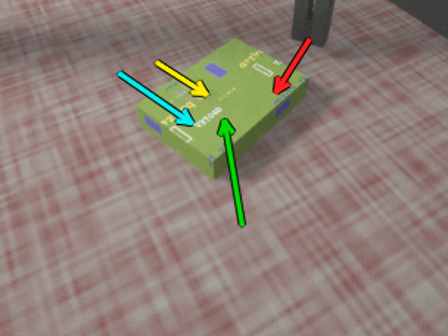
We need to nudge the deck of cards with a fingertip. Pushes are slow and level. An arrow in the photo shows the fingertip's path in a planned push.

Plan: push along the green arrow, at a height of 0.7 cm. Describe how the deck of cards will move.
It slides, and turns clockwise by about 25° (seen from above).
